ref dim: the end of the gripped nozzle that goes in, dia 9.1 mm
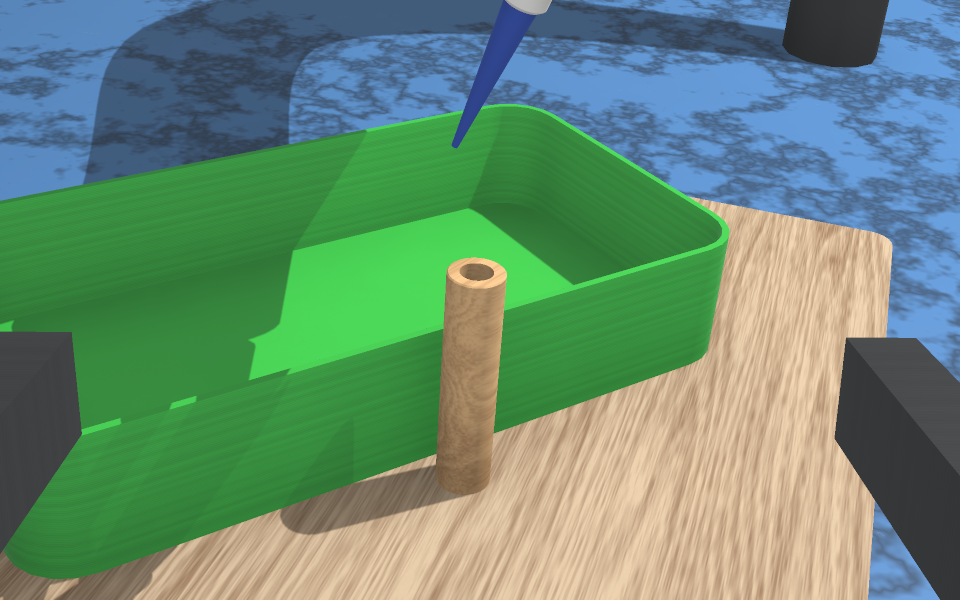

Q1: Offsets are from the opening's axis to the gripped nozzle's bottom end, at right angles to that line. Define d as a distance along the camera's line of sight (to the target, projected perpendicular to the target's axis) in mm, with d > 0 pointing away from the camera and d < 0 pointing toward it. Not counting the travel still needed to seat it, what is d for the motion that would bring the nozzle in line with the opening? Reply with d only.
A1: -1.2

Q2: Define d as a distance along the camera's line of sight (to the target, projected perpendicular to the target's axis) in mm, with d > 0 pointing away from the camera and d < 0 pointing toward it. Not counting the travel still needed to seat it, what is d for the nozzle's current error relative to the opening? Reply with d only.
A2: 1.2

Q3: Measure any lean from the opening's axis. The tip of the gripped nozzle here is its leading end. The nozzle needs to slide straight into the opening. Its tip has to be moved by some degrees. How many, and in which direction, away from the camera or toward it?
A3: 7.1 degrees, toward the camera.

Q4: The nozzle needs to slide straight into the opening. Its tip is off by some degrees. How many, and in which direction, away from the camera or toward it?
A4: 7.1 degrees, away from the camera.

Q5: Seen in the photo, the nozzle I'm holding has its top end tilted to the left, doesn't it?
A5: No

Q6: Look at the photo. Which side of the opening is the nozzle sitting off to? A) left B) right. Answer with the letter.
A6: A

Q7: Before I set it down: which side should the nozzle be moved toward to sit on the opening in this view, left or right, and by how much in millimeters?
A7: Right, 8.0 millimeters
